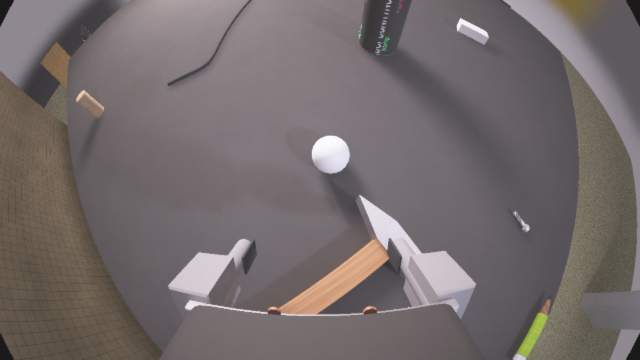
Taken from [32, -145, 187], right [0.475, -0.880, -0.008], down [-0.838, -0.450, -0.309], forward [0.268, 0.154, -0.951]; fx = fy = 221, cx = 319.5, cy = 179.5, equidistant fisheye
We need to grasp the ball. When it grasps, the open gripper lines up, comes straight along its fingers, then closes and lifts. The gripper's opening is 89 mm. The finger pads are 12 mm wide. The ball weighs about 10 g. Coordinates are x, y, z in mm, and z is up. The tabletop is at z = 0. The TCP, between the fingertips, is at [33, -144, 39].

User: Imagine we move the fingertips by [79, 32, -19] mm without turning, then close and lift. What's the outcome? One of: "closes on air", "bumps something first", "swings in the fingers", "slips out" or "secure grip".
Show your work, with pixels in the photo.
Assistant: Open fingertips: [280, 145] and [384, 145]
Their height above the table: 20 mm
Way in: clear.
The fingers overlap it by 16 mm from their tips.
Width at the pads: 30 mm
Once gripped, the pads press on it about 15° from head-on.
Weight: about 10 g
Center of mass: [330, 154]
The pads can hold that.
Answer: secure grip

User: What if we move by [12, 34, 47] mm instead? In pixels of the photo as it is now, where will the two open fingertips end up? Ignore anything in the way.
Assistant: [192, 188] and [364, 188]

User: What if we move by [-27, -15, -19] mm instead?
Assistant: [263, 286] and [381, 285]

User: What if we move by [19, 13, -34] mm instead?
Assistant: [266, 219] and [372, 219]

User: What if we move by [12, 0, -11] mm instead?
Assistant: [268, 232] and [390, 231]

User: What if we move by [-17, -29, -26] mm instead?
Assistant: [286, 283] and [399, 279]

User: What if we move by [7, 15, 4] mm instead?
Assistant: [242, 226] and [375, 226]

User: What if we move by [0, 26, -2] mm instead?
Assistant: [227, 227] and [353, 228]
